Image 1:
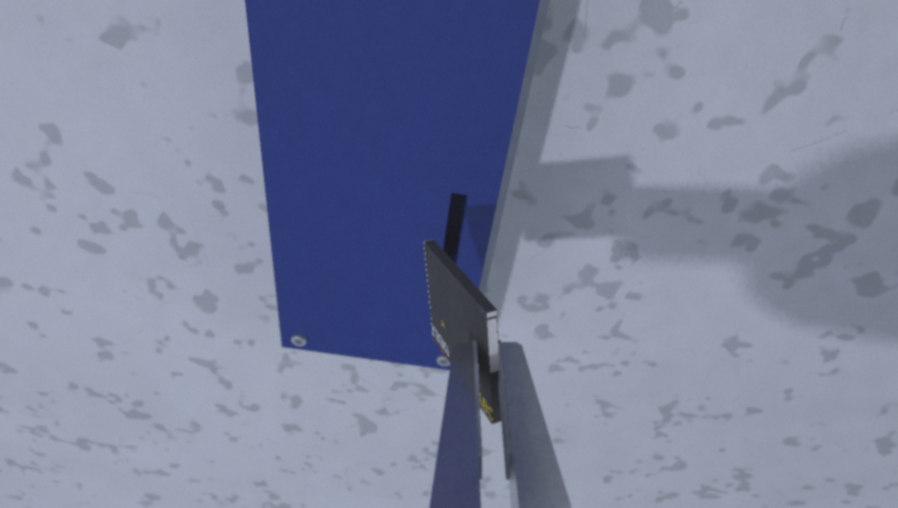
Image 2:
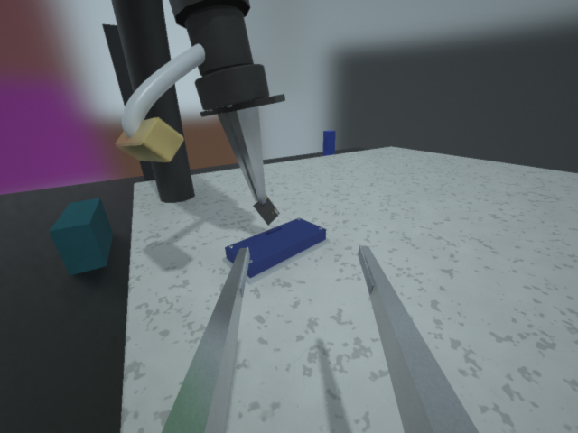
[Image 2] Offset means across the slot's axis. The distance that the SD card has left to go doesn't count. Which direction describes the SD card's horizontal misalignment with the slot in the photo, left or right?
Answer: Right
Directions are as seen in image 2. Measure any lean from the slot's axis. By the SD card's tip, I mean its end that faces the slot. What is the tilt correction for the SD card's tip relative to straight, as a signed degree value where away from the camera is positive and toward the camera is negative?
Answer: +7°
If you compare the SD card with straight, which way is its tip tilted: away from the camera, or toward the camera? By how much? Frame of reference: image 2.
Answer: Toward the camera, 7 degrees
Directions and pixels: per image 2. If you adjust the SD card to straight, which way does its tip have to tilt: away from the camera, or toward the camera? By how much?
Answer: Away from the camera, 7 degrees
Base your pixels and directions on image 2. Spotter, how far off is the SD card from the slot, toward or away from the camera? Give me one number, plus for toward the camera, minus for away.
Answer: +3 mm
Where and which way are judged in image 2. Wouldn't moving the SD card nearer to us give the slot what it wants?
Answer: No
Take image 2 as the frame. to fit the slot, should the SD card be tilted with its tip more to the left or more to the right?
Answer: left
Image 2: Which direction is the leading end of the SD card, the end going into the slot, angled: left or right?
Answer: right
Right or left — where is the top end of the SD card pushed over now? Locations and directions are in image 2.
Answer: It is pushed over to the left.
